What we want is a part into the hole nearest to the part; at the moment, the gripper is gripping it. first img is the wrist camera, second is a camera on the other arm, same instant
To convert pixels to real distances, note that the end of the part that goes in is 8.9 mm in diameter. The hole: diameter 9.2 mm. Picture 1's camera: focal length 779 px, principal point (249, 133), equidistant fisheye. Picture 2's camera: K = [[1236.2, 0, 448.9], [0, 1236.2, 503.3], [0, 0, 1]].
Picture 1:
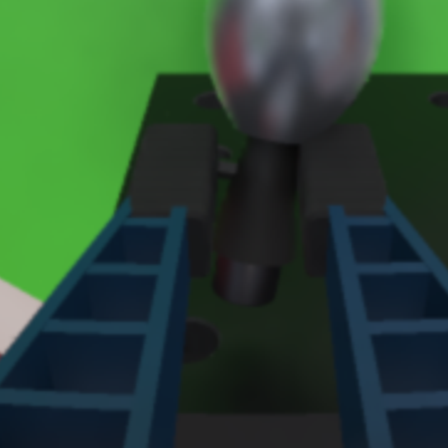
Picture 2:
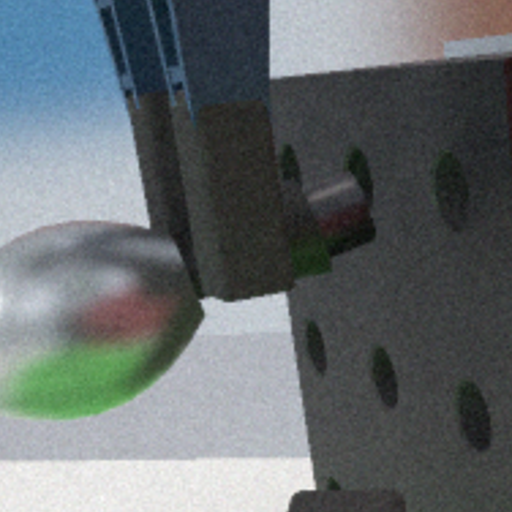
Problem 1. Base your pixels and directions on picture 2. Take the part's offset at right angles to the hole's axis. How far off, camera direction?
8 mm too far from the camera.
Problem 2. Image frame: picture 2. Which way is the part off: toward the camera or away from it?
Away from the camera, 8 mm.
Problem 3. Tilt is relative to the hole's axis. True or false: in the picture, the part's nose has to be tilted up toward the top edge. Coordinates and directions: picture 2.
False
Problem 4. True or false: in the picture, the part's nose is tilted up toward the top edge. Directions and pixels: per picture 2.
True
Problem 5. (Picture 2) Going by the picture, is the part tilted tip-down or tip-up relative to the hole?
tip-up
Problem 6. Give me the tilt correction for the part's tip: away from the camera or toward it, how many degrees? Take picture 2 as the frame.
Away from the camera, 12°
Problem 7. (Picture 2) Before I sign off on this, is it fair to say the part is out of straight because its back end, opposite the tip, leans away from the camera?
Yes
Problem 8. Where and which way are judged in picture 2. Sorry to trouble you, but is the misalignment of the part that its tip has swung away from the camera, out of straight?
No
